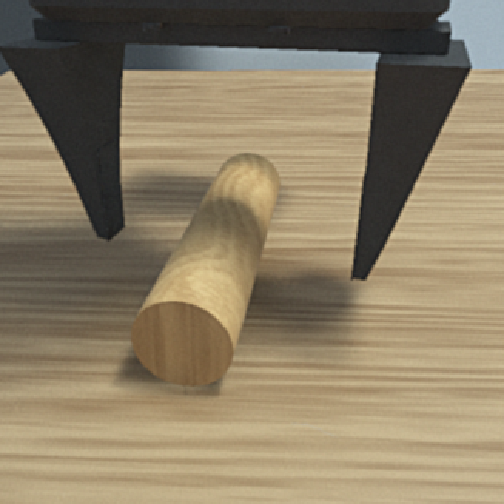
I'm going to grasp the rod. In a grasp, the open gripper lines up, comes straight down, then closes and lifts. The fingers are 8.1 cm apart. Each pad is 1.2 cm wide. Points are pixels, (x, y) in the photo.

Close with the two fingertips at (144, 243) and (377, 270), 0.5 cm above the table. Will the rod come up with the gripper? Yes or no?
Yes
